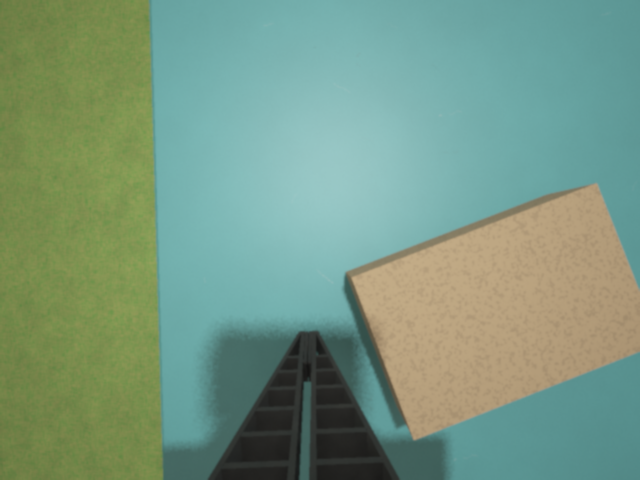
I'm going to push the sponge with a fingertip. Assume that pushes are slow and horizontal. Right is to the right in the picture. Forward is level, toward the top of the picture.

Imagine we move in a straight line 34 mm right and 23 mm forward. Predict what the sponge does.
It slides, and turns clockwise by about 10° (seen from above).
